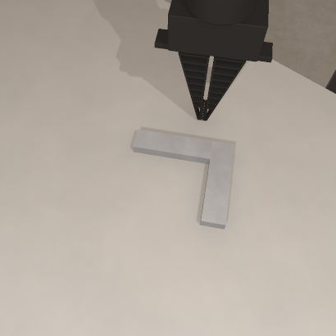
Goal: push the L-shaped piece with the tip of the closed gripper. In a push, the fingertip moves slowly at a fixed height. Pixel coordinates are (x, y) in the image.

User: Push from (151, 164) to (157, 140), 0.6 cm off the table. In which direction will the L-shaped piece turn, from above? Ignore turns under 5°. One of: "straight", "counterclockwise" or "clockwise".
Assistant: clockwise
